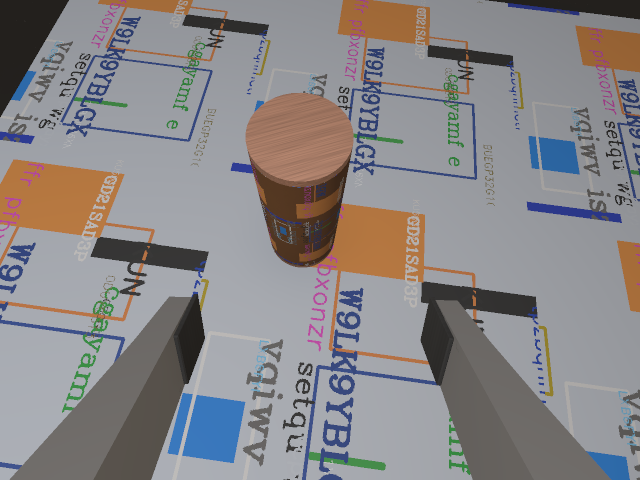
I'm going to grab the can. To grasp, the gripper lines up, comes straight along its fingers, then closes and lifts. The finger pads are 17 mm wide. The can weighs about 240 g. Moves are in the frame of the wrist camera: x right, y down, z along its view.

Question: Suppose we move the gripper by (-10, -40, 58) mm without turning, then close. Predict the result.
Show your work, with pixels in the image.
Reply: Open fingertips: (222, 200) and (365, 203)
Their height above the table: 133 mm
Way in: clear.
Between the pads: nothing. They close 8 mm short of it.
Answer: The fingers miss it, and close on air.

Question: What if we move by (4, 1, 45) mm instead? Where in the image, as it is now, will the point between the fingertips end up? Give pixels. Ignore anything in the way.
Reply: (326, 296)

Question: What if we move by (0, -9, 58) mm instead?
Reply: (316, 270)
